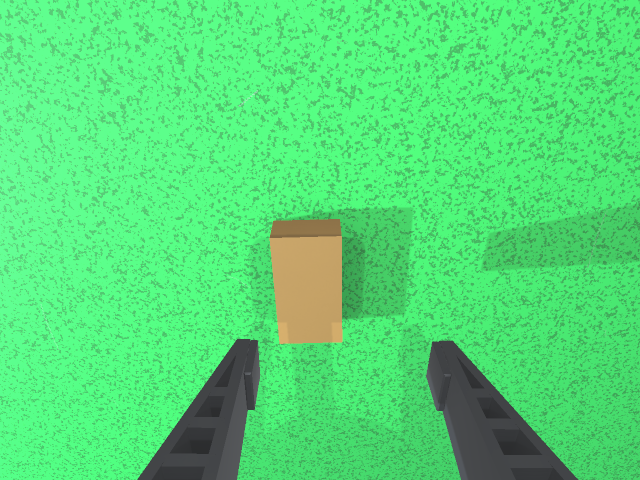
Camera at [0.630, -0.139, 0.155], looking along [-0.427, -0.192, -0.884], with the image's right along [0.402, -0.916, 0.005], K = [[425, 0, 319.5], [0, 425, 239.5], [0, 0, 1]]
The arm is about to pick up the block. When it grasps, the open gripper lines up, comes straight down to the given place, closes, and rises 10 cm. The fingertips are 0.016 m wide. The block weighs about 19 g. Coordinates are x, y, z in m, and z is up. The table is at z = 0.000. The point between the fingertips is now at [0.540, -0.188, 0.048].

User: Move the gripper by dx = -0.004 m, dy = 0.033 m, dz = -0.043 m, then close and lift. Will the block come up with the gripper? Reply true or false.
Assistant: false

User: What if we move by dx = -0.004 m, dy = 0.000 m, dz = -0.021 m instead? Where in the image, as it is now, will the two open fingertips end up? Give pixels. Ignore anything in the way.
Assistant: [261, 326] and [410, 327]
